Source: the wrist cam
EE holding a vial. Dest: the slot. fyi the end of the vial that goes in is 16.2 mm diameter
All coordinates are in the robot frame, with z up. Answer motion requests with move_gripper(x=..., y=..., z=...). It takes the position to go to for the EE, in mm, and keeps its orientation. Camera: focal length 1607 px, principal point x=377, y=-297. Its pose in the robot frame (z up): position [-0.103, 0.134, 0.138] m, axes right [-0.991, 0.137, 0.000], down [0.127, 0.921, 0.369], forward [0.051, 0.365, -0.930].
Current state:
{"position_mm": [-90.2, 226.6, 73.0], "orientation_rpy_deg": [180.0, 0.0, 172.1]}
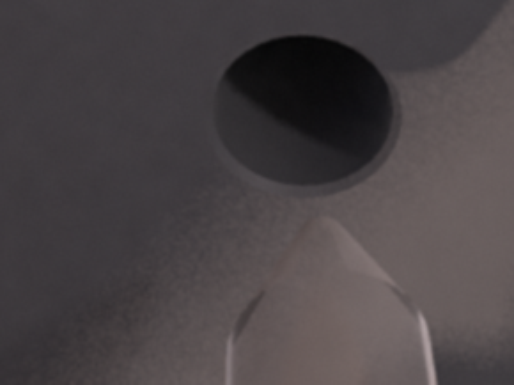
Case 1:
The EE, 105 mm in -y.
move_gripper(x=-90.2, y=121.6, z=73.0)
